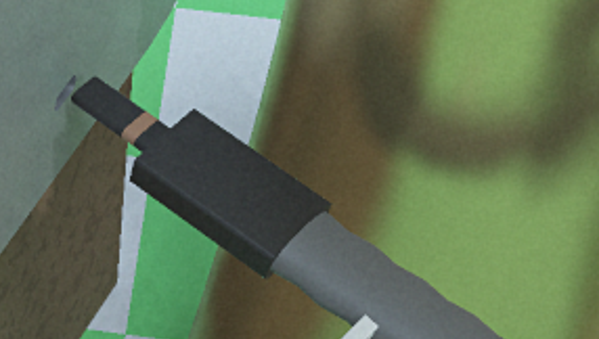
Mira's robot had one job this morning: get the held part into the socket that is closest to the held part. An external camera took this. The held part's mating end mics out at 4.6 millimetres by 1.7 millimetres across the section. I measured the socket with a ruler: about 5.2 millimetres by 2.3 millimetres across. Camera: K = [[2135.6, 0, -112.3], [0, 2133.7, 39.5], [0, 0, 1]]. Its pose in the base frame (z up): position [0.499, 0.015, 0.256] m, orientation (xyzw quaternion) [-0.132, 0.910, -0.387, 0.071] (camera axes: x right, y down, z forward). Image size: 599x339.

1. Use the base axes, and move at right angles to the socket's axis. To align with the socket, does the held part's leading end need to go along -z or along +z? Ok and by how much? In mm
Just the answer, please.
0.0 mm
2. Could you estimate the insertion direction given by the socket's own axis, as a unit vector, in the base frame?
[0.97, -0.23, 0.00]
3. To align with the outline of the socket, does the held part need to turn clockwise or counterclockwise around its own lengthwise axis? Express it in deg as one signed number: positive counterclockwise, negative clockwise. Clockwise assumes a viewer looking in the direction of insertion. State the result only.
0
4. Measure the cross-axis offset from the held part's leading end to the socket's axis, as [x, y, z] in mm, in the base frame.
[0.4, 1.5, 0.0]
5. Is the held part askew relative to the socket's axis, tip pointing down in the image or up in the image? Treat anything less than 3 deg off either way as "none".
up
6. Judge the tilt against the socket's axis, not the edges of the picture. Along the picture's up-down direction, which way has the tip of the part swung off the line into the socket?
Upward
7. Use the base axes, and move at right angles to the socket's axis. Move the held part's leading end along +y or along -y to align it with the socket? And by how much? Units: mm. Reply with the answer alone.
1.5 mm +y
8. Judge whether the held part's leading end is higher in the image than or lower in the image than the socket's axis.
higher
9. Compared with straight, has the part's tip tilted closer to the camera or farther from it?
Farther from the camera.
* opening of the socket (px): (65, 92)
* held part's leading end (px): (83, 88)
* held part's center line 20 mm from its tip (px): (225, 189)
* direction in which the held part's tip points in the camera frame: [-0.73, -0.53, 0.43]
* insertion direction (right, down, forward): [-0.86, -0.34, 0.39]
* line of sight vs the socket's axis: 72 deg
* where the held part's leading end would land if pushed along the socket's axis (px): (72, 84)
